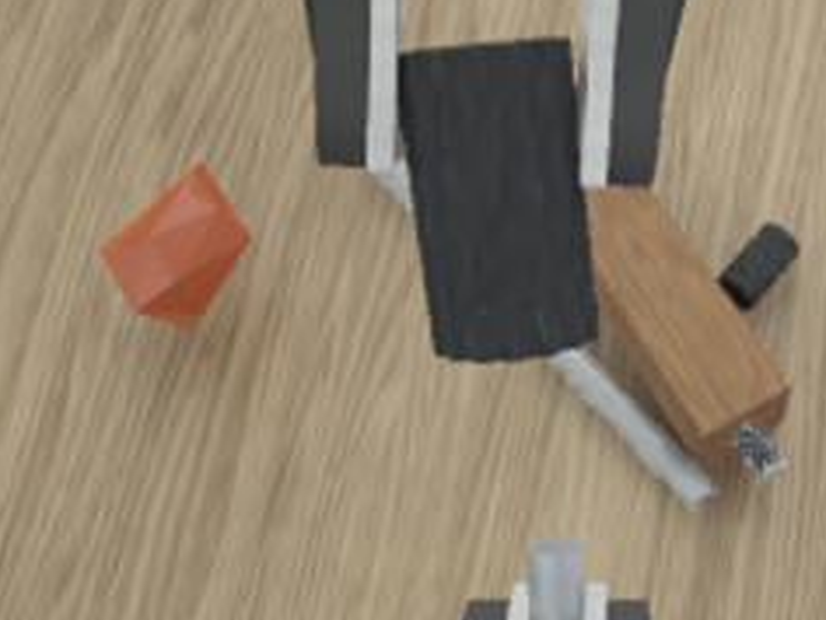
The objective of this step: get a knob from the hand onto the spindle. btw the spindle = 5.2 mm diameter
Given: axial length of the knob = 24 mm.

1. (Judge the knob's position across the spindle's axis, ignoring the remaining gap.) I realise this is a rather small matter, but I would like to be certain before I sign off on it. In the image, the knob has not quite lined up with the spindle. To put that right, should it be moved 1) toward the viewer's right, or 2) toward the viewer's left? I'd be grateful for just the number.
1
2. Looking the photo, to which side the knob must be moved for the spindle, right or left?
Right
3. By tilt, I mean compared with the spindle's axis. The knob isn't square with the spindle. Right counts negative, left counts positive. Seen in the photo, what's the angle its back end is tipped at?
5°
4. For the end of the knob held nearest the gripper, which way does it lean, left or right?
left
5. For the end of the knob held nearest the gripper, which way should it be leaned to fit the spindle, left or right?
right
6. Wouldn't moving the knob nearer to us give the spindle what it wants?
No
